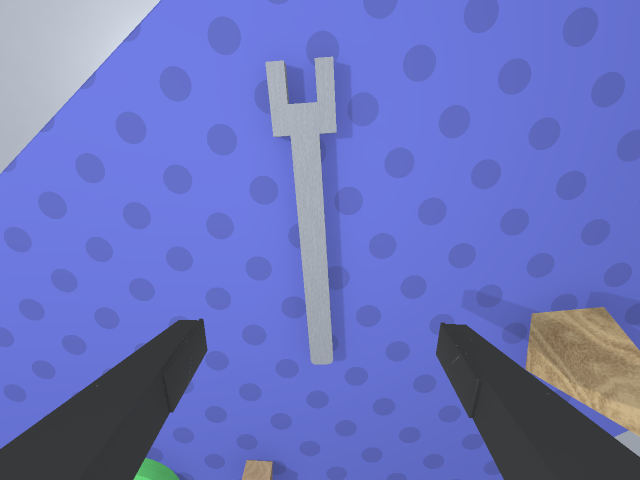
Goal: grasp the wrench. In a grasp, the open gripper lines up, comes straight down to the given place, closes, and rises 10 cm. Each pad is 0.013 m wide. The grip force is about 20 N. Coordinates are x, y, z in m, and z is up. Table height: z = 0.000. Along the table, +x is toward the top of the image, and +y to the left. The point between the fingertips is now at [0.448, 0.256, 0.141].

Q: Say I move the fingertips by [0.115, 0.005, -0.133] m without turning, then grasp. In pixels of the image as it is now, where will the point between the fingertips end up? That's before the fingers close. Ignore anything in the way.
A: [315, 57]

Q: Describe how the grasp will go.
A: It swings in the fingers, since they grip too far from its center of mass.

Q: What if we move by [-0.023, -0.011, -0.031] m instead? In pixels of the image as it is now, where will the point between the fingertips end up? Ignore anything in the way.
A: [345, 337]

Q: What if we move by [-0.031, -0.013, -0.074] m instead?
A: [343, 304]

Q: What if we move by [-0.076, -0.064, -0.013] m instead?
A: [459, 459]

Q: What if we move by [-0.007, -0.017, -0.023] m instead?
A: [361, 316]

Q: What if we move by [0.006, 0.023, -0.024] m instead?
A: [266, 289]

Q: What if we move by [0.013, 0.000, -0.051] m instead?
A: [322, 251]

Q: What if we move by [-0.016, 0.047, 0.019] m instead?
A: [166, 417]
